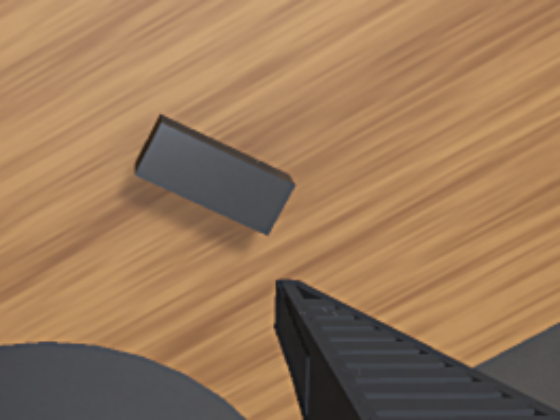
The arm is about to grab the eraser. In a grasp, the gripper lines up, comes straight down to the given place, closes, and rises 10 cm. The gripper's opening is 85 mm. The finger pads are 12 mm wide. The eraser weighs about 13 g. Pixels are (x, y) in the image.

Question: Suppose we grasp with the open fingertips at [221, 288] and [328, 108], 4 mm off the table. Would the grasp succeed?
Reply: Yes
